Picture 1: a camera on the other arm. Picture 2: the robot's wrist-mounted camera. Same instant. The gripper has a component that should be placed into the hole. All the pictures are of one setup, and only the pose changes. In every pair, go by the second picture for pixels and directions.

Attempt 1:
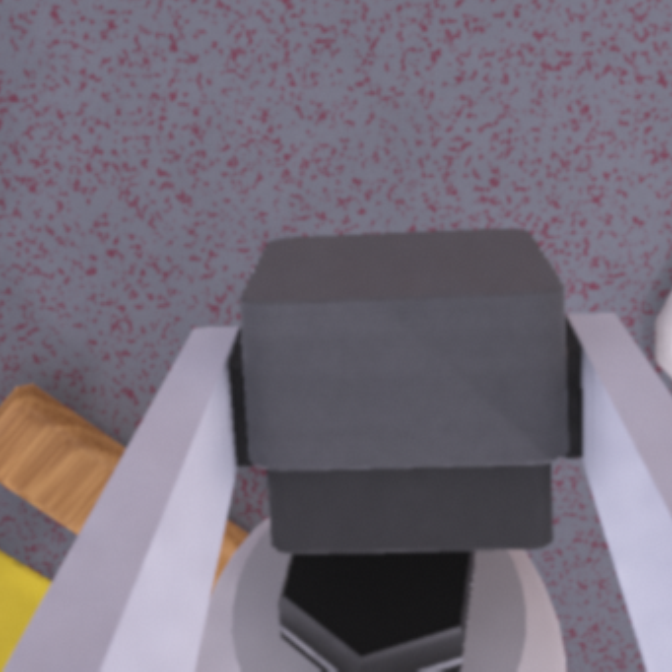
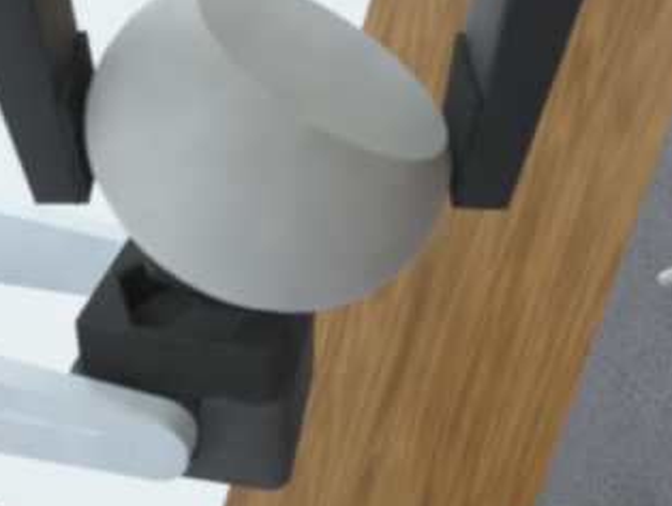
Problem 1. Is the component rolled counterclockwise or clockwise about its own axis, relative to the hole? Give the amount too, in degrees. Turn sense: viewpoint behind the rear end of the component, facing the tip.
10° counterclockwise

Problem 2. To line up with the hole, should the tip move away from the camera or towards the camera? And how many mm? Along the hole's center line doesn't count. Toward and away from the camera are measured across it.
3.5 mm away
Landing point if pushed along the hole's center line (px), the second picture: (197, 297)

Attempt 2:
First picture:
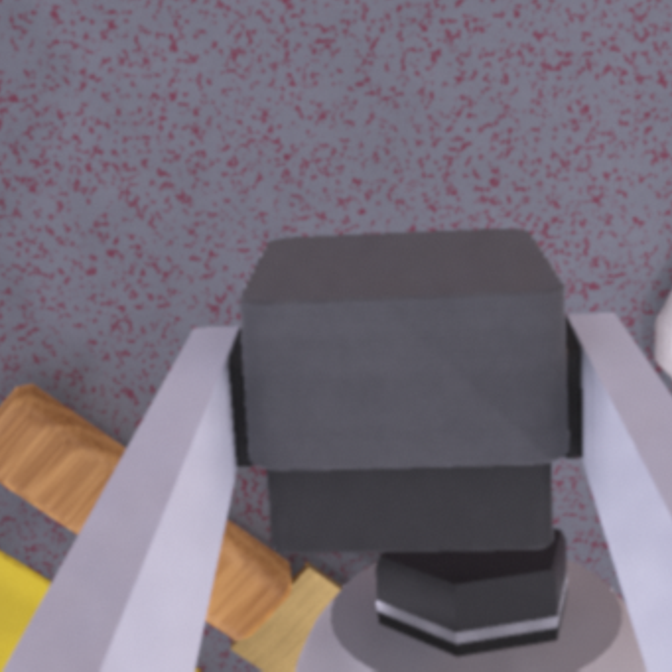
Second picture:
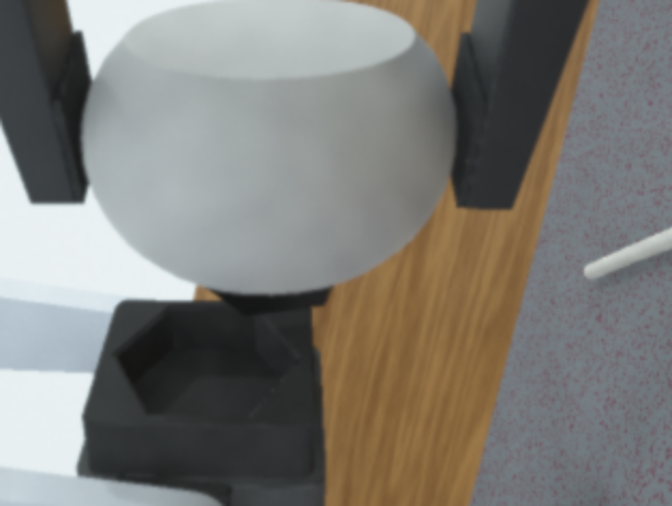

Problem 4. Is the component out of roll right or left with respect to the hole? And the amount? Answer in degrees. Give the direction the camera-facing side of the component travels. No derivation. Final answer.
13° right

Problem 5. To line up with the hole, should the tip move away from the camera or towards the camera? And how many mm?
6.0 mm towards
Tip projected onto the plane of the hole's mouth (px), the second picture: (270, 326)

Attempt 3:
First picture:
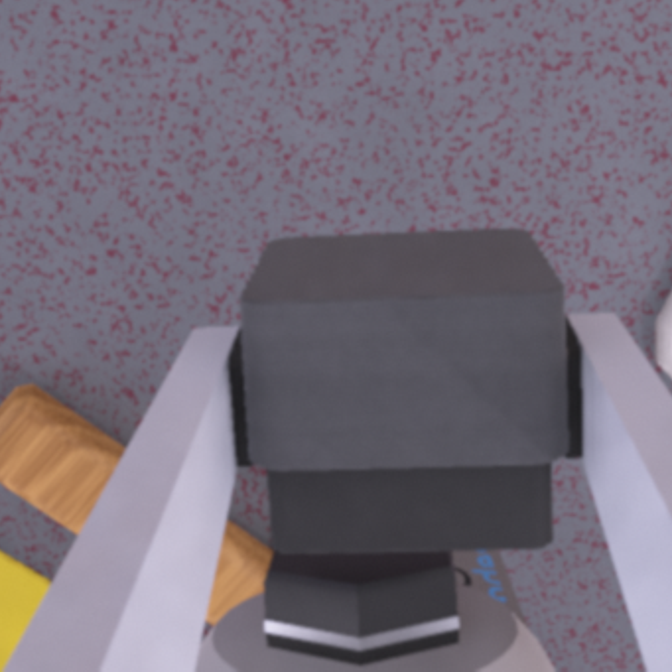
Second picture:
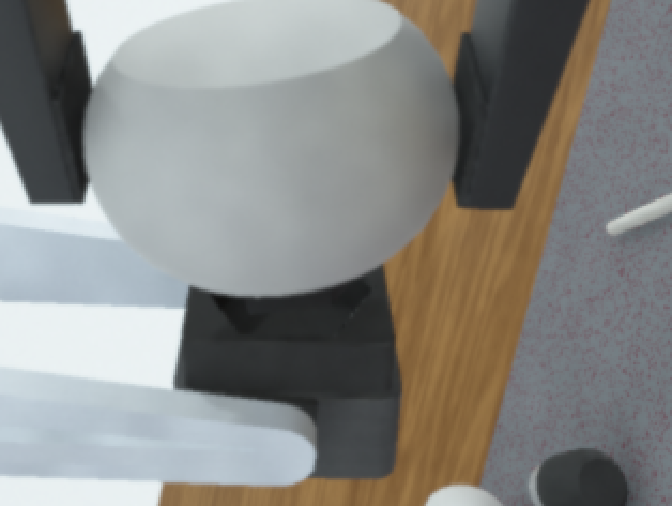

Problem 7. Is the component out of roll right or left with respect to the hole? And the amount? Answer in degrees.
0°

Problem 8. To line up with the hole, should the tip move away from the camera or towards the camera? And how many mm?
5.2 mm away
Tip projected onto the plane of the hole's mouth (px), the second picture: (290, 307)
